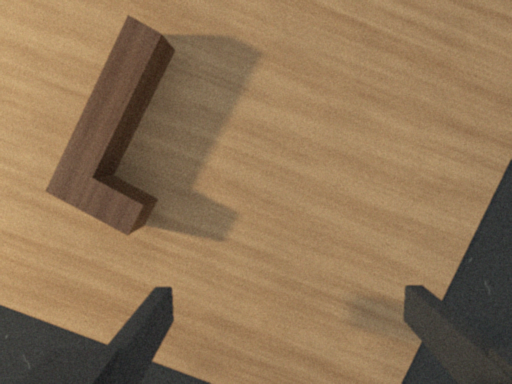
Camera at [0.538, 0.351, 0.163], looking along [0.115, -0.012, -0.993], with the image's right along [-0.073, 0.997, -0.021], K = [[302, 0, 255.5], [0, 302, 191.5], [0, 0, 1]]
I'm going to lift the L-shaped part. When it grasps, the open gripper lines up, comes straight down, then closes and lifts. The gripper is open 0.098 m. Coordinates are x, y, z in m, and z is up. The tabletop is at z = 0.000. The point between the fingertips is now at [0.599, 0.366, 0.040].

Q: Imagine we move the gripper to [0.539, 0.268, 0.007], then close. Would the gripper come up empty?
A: No.

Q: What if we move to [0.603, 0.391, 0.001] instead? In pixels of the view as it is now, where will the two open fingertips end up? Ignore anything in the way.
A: [237, 278] and [414, 277]
